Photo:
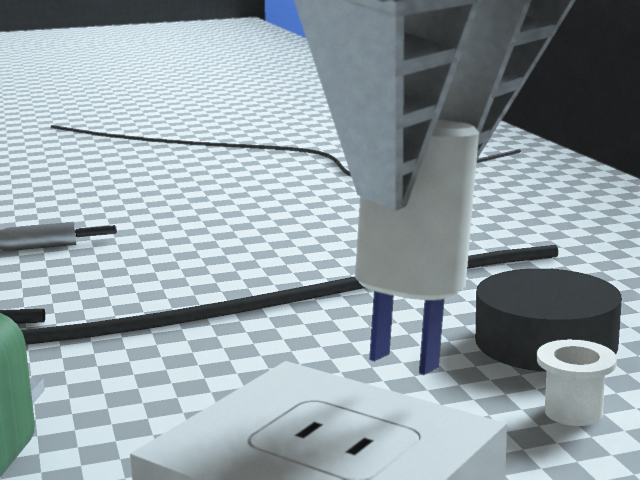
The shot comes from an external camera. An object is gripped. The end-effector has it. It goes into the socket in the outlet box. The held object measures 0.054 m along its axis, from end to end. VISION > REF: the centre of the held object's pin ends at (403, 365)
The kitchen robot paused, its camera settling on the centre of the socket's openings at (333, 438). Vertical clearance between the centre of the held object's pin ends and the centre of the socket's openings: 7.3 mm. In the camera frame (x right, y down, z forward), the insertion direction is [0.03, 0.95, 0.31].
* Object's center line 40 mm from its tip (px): (417, 187)
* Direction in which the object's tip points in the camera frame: [-0.05, 0.98, 0.21]
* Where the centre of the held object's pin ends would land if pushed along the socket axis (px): (403, 395)
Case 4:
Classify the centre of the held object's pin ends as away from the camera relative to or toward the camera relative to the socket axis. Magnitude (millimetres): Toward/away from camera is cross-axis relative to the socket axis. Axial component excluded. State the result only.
Away, 19.5 mm
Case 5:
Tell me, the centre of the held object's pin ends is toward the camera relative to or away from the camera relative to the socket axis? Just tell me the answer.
Away
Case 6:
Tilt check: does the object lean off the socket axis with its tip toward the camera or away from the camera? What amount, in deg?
Toward, 6°
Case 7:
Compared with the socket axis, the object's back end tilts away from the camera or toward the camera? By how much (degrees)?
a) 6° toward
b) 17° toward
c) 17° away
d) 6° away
d
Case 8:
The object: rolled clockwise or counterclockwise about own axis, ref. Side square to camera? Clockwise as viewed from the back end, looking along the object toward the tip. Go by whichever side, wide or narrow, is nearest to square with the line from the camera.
Clockwise
